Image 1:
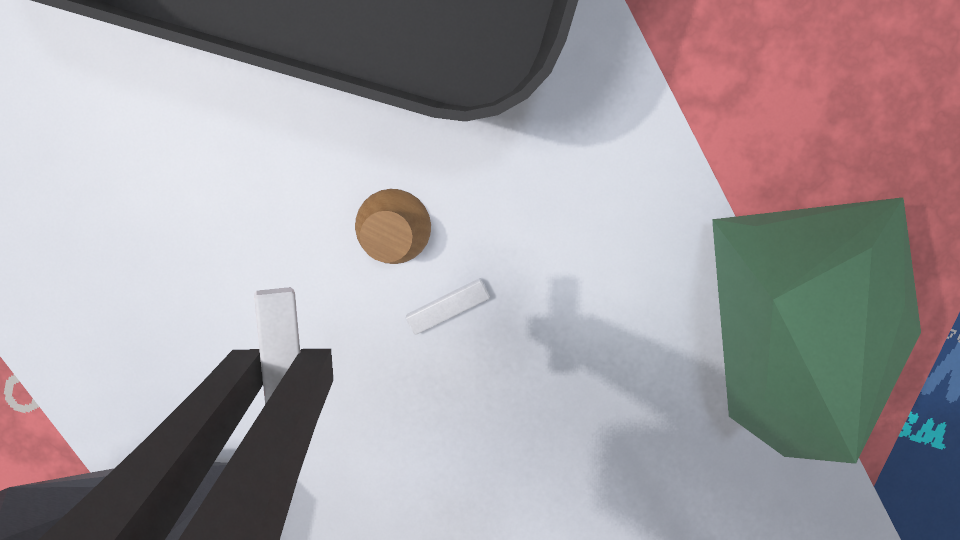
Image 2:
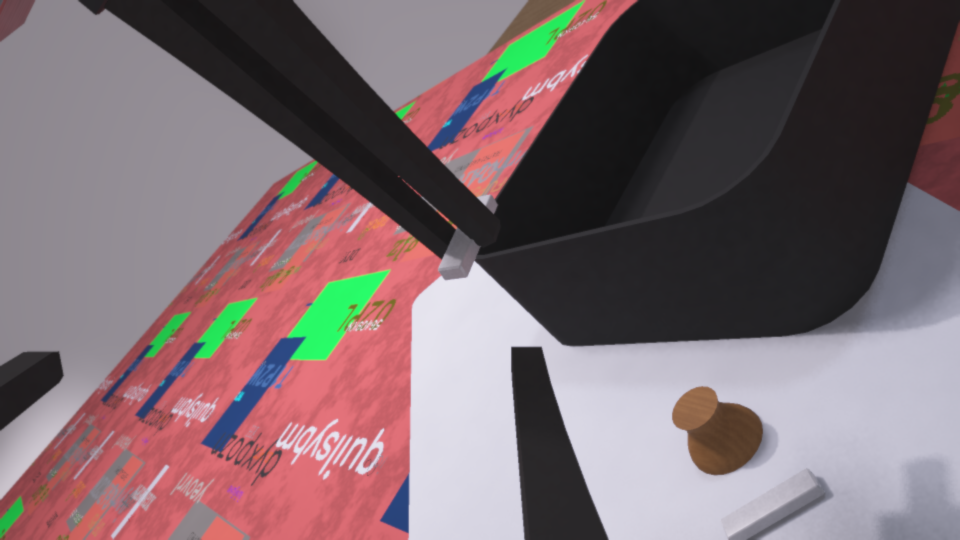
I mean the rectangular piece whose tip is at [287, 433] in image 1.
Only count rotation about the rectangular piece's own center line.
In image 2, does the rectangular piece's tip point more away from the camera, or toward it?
Toward

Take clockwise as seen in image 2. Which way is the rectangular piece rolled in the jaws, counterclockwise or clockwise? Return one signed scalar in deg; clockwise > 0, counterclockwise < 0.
18.3

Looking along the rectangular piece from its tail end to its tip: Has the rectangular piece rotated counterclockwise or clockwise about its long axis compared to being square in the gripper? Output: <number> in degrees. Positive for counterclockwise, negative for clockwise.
18.3

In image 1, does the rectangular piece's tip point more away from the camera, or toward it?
Away
